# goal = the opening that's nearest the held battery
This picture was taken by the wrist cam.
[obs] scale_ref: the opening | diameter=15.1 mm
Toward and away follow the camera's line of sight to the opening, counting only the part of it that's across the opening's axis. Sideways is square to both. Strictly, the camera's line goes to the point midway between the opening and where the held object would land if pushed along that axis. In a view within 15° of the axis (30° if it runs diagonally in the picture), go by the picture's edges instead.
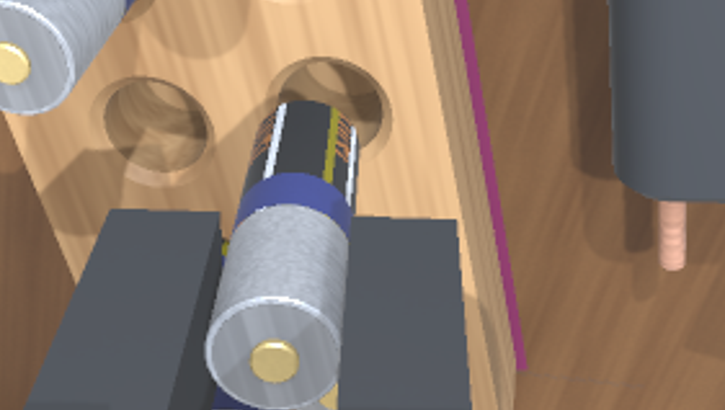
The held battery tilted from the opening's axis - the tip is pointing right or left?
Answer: left
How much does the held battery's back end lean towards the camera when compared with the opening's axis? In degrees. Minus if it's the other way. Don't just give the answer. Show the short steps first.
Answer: Tip at (307, 147)
50 mm back along its center line: (275, 357)
If it were straight, that would be at (224, 388)
The difference has a component of 41.8 px towards the camera
At about 7.15 px/mm, that's 41.8 / 7.15 = 5.8 mm
Its back end leans asin(5.8 / 50) = 7° that way, so its tip points away from the camera
=> 7
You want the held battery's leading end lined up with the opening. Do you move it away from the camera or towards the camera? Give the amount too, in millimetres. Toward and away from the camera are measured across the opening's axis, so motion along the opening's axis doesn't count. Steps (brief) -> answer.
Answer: Tip at (307, 147), opening at (328, 115)
Gap along the axis ≈ 7.8 mm
Pushed straight in, it lands at (317, 119)
Its miss has a component of 7.4 px away from the camera
Scale that way ≈ 6.06 px/mm
Offset = 7.4 / 6.06 = 1.2 mm
=> 1.2 mm towards
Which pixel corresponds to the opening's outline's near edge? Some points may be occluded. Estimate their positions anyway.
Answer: (343, 71)
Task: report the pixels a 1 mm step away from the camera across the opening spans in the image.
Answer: 6.1
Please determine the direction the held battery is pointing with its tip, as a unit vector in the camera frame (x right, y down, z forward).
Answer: [-0.07, -0.52, 0.85]
